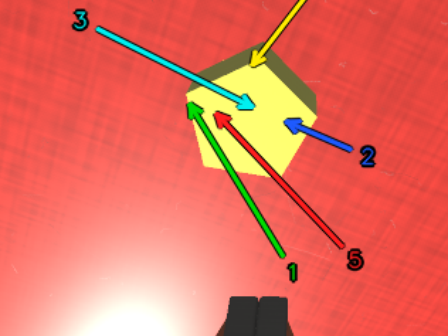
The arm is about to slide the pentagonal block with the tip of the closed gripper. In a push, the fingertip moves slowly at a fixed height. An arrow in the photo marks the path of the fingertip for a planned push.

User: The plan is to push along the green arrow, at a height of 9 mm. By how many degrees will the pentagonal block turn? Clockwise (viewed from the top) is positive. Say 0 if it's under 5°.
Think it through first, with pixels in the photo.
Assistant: The push goes from (282, 255) to (190, 104).
In the photo, it goes mostly up.
The center of mass is at (251, 113).
The push's line passes left of the center of mass.
Pushing up, left of the center of mass, turns it clockwise.
Answer: 37
